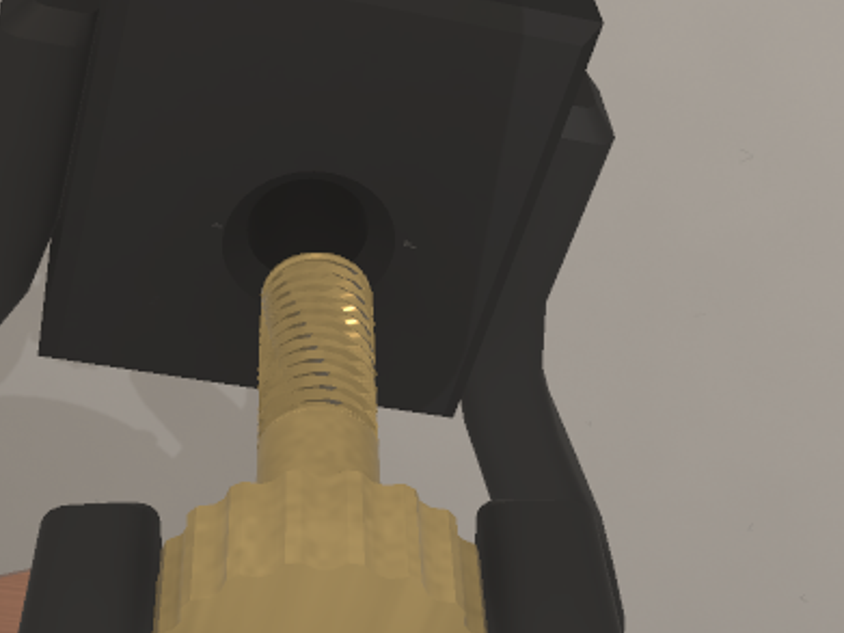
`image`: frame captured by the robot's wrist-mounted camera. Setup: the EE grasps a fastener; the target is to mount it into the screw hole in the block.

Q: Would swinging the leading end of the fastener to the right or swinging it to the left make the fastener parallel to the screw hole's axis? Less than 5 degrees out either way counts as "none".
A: none
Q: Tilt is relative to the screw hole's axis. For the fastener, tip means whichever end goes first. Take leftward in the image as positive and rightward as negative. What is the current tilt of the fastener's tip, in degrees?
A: -3.2°
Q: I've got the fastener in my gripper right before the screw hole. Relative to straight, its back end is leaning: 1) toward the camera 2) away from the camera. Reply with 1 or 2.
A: 2
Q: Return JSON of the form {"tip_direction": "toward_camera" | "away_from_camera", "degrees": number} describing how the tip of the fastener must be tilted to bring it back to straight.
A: {"tip_direction": "away_from_camera", "degrees": 1.8}
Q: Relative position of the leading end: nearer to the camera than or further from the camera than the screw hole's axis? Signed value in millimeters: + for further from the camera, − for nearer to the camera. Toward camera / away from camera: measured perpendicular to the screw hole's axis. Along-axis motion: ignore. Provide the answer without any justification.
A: 3.1
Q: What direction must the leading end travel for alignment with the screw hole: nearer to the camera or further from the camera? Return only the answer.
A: nearer
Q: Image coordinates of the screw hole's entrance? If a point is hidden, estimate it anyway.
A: (308, 244)
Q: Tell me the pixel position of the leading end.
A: (316, 293)
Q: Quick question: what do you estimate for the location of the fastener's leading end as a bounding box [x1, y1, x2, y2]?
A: [262, 250, 370, 334]
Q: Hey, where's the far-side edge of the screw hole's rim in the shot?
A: (313, 293)
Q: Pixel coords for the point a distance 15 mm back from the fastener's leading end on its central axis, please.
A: (317, 440)
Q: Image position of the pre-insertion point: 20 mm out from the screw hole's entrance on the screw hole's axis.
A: (327, 433)
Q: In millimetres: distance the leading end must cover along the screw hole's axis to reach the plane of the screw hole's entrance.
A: 1.6 mm
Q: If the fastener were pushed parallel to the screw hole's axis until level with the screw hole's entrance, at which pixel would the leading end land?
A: (315, 279)
